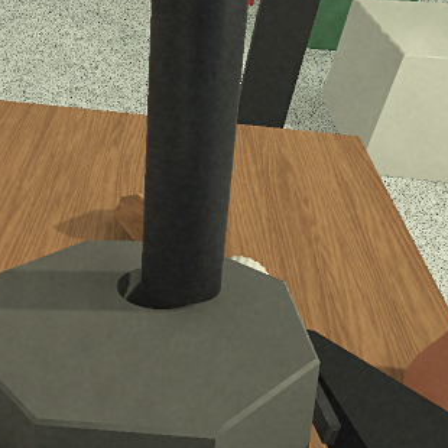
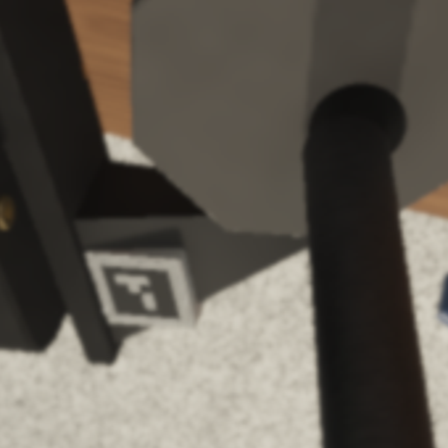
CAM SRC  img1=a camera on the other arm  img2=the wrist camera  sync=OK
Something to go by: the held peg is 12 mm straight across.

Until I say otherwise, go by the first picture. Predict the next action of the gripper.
Tilt the held peg's back end 2.4° to the left, pivoting on its tip. Shift the held peg 3.3 mm to the left and 1.1 mm further from the camera. Then slide it straight in.
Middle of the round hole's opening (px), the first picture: [158, 286]
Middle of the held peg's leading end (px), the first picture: [180, 283]
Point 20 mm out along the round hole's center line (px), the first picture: [158, 165]
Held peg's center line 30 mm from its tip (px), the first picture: [193, 86]
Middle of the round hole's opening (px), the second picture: [357, 127]
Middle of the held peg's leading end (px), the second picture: [346, 153]
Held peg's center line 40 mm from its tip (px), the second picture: [370, 378]
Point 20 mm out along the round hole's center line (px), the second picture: [369, 221]
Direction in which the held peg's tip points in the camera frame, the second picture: [-0.03, -0.78, 0.63]
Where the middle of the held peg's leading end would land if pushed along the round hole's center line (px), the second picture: [345, 147]
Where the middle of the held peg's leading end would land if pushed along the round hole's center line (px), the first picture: [180, 290]
